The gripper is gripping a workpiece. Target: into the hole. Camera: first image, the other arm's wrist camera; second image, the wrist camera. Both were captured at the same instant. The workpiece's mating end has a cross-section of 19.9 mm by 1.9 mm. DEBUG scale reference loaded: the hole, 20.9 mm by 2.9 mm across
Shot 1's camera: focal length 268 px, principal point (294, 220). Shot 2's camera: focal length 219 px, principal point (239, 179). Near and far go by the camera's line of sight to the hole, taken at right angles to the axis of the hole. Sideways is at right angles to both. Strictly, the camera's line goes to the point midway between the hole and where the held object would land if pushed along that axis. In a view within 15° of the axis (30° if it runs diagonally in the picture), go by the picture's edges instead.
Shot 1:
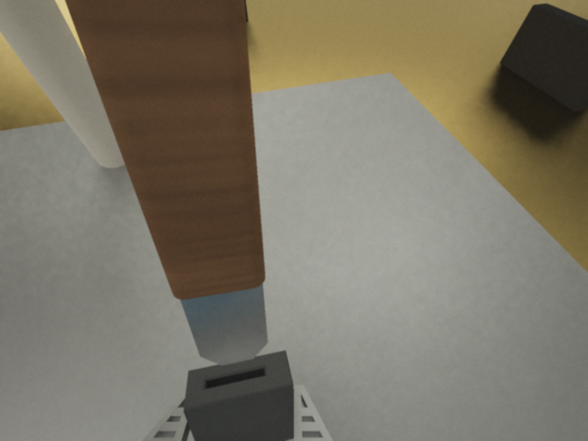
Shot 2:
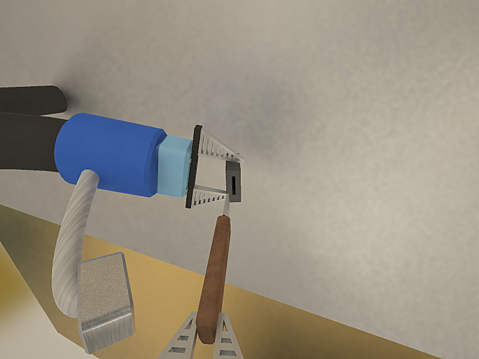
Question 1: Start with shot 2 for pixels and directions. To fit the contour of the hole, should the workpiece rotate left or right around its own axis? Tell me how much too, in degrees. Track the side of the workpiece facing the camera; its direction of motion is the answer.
0°
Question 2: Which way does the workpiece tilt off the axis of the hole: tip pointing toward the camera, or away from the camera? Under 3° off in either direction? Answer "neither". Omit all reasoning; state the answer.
neither
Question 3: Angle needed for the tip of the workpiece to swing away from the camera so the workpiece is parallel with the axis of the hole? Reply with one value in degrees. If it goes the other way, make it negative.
0
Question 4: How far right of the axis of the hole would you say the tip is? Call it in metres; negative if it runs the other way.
-0.0049
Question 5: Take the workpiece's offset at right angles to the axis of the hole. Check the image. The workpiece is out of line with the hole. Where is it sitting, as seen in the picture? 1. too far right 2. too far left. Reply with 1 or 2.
2
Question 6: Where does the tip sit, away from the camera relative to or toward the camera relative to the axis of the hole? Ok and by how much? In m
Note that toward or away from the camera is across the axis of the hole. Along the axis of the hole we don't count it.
Away, 0.0024 m
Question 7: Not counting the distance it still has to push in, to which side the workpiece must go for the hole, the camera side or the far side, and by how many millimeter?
To the camera side, 2.4 mm.
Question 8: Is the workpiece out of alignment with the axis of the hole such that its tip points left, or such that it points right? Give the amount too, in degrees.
Right, 5°
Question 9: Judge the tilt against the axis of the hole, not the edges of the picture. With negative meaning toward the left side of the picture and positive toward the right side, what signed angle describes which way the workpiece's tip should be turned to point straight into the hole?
-5°
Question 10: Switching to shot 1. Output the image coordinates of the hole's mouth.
(235, 376)
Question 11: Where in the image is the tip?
(237, 360)
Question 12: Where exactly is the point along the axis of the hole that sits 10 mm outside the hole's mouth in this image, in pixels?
(232, 359)
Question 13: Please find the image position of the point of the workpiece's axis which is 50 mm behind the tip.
(211, 234)
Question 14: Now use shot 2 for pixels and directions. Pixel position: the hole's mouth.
(233, 186)
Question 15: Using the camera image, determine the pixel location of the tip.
(228, 197)
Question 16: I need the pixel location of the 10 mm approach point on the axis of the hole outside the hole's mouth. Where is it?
(234, 192)
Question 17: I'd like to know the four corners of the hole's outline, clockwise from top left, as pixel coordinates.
(232, 176), (235, 176), (235, 195), (232, 195)
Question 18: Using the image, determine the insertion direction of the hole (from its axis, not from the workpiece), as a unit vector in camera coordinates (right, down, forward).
[-0.04, -0.52, 0.85]
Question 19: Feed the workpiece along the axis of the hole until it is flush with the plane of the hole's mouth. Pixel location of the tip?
(228, 188)
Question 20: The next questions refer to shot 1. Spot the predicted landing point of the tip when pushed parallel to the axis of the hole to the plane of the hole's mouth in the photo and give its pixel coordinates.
(242, 389)
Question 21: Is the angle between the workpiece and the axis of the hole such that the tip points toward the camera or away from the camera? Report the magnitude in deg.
Away, 5°
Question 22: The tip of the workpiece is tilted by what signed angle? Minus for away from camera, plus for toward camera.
-5°
